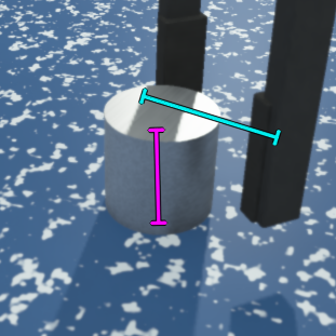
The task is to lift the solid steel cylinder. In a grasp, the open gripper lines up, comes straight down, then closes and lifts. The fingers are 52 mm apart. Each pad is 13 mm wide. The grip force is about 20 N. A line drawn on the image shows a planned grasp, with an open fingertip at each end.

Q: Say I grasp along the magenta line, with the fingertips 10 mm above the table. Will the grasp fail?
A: No.
